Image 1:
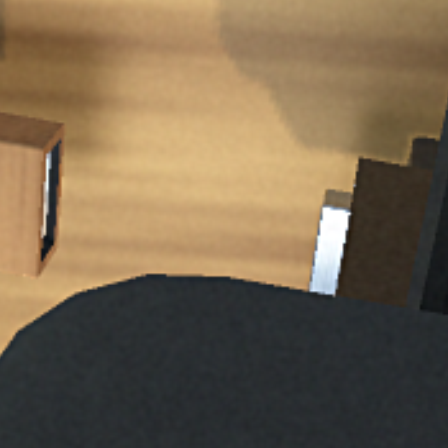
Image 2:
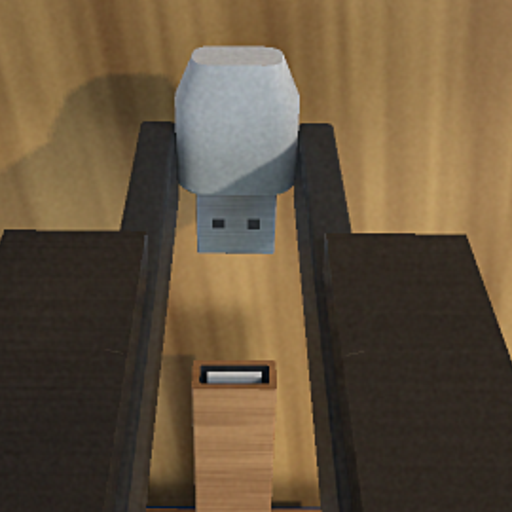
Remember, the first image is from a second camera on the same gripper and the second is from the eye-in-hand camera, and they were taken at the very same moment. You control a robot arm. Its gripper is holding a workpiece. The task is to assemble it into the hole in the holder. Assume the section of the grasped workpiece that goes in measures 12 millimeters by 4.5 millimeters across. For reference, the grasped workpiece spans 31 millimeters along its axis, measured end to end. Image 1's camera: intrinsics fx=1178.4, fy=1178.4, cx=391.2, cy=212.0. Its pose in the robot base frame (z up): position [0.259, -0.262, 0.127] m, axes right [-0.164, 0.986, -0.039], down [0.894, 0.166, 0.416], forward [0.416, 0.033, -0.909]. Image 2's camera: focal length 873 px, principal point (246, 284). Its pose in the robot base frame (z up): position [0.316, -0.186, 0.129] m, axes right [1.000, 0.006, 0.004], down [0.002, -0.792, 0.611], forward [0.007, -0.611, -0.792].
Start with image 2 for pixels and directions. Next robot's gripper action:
It's lined up and straight, so guide it straight in.
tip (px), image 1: (315, 247)
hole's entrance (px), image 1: (50, 200)
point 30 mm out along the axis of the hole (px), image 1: (337, 251)
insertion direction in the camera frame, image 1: [-0.98, -0.17, -0.04]
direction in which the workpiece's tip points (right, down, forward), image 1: [-0.98, -0.17, -0.04]
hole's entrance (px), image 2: (234, 374)
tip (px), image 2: (235, 246)
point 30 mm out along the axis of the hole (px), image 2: (235, 233)
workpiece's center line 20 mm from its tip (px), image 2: (237, 131)
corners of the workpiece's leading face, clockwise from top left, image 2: (198, 237), (273, 238), (274, 255), (197, 254)
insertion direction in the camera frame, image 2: [-0.01, 0.79, 0.61]
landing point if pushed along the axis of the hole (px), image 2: (234, 374)
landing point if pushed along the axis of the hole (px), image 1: (50, 201)
